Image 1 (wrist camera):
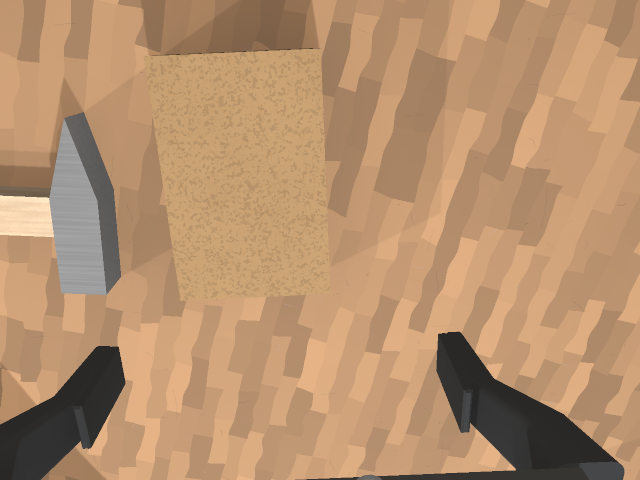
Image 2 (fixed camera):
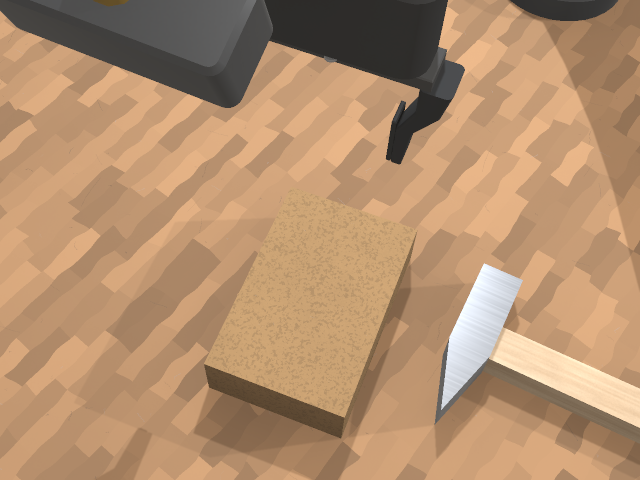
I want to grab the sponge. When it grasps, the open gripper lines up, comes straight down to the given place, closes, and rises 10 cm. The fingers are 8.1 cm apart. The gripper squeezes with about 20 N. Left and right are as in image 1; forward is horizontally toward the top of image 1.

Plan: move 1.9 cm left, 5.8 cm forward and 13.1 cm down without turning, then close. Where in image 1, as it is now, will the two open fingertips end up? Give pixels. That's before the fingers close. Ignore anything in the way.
[159, 88] and [338, 82]

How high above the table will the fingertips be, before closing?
0.6 cm

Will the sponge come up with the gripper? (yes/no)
yes
